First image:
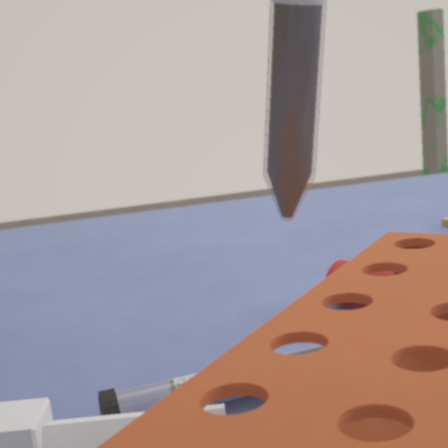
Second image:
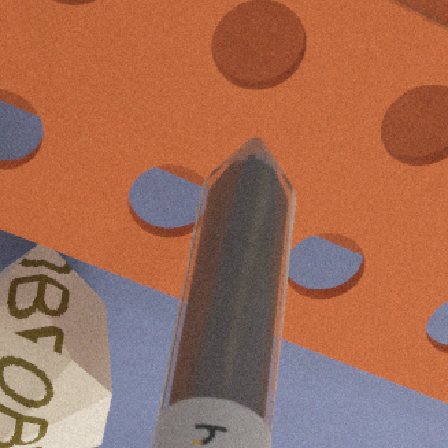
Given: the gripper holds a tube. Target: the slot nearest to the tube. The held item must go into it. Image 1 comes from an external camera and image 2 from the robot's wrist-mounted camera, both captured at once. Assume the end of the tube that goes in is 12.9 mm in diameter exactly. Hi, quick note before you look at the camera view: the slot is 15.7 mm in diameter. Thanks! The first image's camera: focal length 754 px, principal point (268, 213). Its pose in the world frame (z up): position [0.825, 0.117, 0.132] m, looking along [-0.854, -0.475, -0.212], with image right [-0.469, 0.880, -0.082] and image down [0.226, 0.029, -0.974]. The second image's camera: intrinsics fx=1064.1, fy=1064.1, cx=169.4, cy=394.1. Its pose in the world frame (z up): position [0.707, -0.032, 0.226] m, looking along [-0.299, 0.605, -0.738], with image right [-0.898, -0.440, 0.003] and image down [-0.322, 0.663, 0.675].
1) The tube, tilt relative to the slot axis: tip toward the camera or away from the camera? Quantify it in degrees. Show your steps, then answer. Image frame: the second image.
Tip at (255, 147)
50 mm back along its center line: (215, 418)
If it were straight, that would be at (285, 381)
The difference has a component of 32.8 px away from the camera
At about 6.68 px/mm, that's 32.8 / 6.68 = 4.9 mm
Its back end leans asin(4.9 / 50) = 6° that way, so its tip points toward the camera
Answer: toward, 6 degrees
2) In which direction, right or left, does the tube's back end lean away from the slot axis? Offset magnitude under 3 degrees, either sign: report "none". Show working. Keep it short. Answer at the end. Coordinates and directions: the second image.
Tip at (255, 147)
50 mm back along its center line: (215, 418)
If it were straight, that would be at (285, 381)
The difference has a component of 75.7 px left
At about 9.13 px/mm, that's 75.7 / 9.13 = 8.3 mm
Its back end leans asin(8.3 / 50) = 10° that way, so its tip points right
Answer: left
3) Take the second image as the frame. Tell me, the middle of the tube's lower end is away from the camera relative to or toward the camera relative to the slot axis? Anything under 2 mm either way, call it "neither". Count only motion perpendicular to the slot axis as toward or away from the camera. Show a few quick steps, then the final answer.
The second image: tip at (255, 147), slot at (258, 46)
The first image: tip at (286, 218), slot at (298, 342)
Let g be the gap along the axis, d the offset away from the second image's camera, and s the offset to the right in the second image
s ≈ -2.6 mm
In the second image it looks 13.4 mm out along the axis: 0.42 g + 0.91 d + 0.01 s = 13.4
In the first image it looks 30.6 mm out along the axis: 0.93 g + 0.06 d + 0.37 s = 30.6
Solving: g = 34.0 mm, d = -0.9 mm
Answer: neither
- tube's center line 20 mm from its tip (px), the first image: (290, 141)
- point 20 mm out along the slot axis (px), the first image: (293, 269)
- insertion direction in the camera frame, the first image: [0.08, 0.97, 0.21]
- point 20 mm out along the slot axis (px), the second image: (267, 103)
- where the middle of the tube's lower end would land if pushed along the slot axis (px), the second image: (242, 43)
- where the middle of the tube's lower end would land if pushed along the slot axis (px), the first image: (297, 346)
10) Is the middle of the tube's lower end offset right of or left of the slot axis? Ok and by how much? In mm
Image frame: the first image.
left, 0.5 mm
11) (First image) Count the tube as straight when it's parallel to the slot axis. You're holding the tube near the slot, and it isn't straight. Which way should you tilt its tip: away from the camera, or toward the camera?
toward
